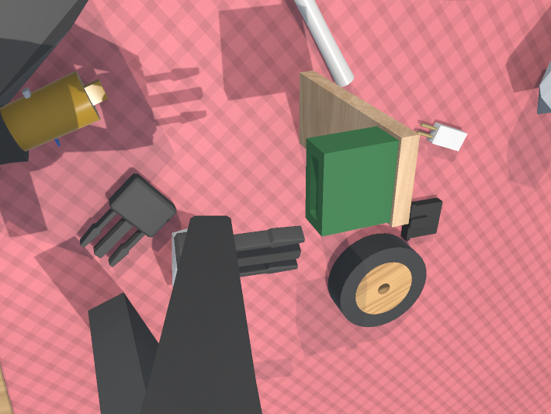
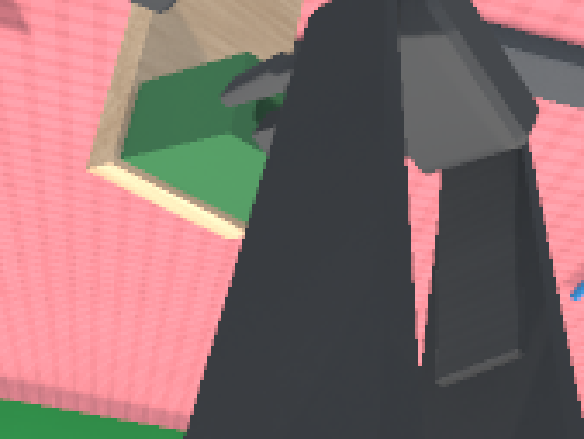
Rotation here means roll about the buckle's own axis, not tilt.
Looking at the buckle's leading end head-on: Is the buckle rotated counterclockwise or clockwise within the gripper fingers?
Counterclockwise
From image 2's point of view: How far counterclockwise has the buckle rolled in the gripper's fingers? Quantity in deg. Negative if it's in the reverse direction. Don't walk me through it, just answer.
-15
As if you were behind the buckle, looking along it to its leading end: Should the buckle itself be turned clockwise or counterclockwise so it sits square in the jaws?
Counterclockwise
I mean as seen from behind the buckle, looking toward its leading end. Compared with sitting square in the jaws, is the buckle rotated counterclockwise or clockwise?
Clockwise
